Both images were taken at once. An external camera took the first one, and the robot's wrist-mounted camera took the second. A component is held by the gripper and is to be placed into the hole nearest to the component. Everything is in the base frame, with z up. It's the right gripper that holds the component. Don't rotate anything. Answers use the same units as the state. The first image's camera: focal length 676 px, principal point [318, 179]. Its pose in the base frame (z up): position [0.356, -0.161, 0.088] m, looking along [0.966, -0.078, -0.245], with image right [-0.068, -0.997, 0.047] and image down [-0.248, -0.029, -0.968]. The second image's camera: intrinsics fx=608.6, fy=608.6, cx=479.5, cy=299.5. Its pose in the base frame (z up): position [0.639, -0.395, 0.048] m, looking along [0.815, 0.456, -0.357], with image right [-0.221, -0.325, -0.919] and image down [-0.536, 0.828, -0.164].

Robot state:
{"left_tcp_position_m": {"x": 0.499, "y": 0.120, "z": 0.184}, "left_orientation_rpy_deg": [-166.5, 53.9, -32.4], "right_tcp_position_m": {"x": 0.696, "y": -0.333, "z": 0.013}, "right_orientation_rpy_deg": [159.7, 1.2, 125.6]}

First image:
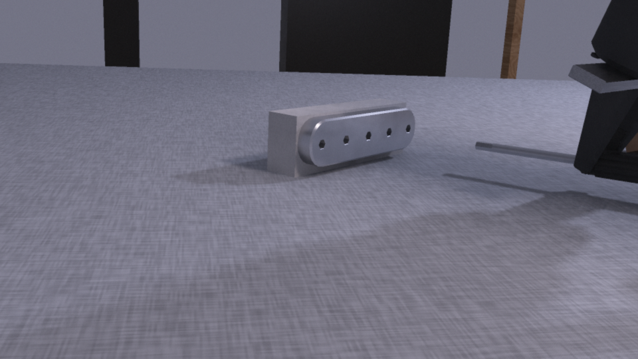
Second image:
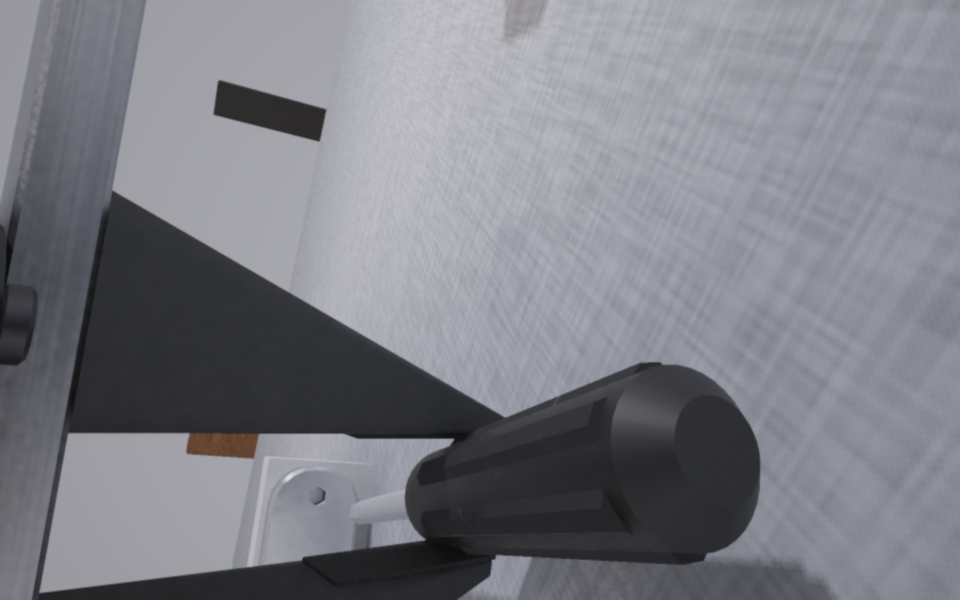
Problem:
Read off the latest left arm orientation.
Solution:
[-166.5, 53.9, -32.4]
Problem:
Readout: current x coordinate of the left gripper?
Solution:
0.499
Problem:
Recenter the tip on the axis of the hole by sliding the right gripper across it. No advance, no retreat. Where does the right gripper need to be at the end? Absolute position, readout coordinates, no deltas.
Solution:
{"x": 0.696, "y": -0.333, "z": 0.016}
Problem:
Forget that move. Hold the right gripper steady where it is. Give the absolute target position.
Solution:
{"x": 0.696, "y": -0.333, "z": 0.013}
